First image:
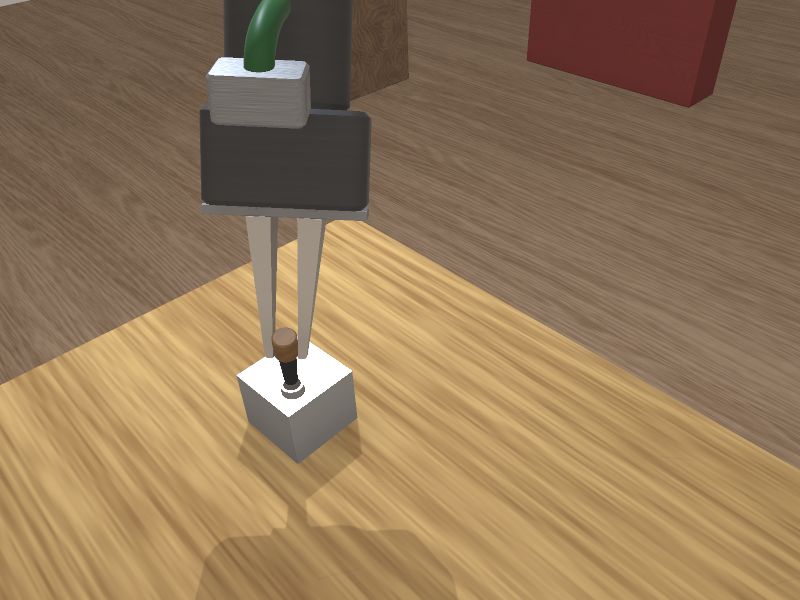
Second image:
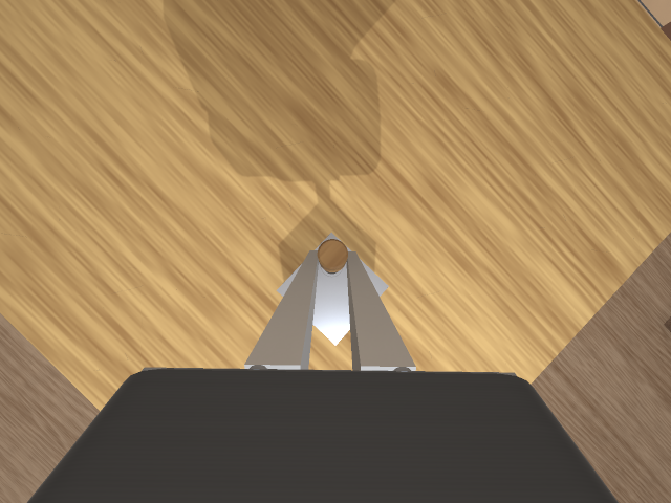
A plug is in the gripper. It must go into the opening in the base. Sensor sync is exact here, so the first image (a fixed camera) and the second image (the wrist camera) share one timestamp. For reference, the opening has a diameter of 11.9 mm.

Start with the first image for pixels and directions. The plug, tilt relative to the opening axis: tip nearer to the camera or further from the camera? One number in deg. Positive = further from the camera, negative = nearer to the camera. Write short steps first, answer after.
If it were straight, the plug would be seen about 46° from end-on
It's seen about 35° from end-on
Its rear end leans 46 - 35 = 11° nearer to the camera, so its tip points further from the camera
Answer: 11

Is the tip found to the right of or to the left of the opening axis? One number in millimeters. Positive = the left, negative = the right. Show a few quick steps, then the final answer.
Tip at (291, 379), opening at (292, 384)
Gap along the axis ≈ 4.3 mm
Pushed straight in, it lands at (292, 384)
Its miss has a component of 0.0 px to the left
Scale that way ≈ 1.53 px/mm
Offset = 0.0 / 1.53 = 0.0 mm
Answer: 0.0
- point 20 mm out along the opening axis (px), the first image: (287, 362)
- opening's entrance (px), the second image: (332, 265)
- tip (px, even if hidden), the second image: (332, 265)
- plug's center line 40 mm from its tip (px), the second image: (332, 255)
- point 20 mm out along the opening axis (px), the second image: (334, 267)
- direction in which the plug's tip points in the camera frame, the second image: [-0.01, 0.21, 0.98]
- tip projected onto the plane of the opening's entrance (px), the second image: (332, 265)
